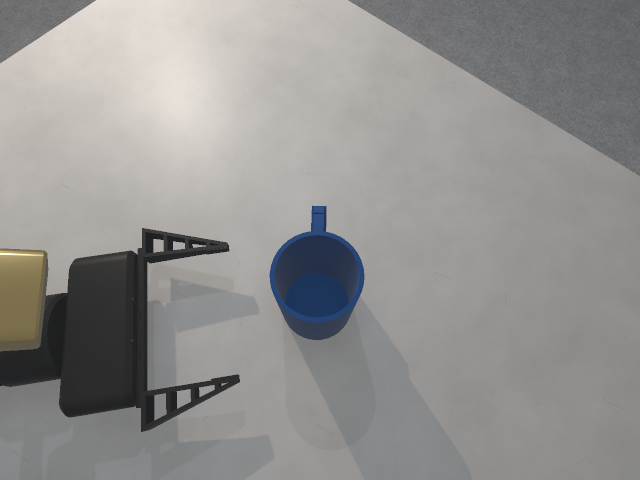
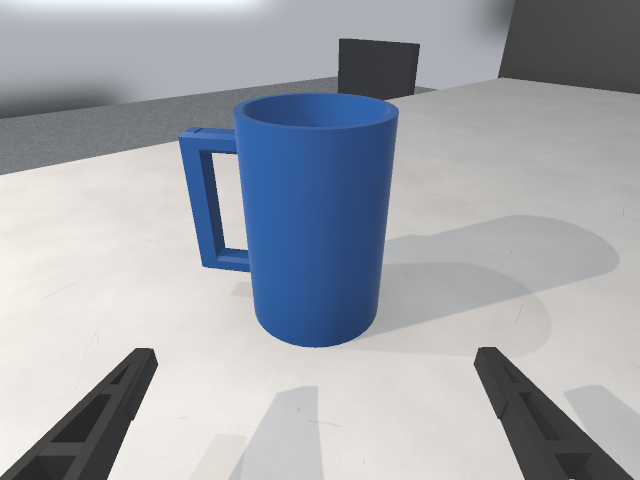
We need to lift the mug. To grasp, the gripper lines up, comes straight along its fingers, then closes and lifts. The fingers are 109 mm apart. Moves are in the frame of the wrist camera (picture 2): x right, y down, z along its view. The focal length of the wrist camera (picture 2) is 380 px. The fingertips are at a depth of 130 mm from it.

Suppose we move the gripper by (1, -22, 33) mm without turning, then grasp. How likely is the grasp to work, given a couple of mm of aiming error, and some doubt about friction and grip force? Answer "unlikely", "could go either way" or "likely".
unlikely
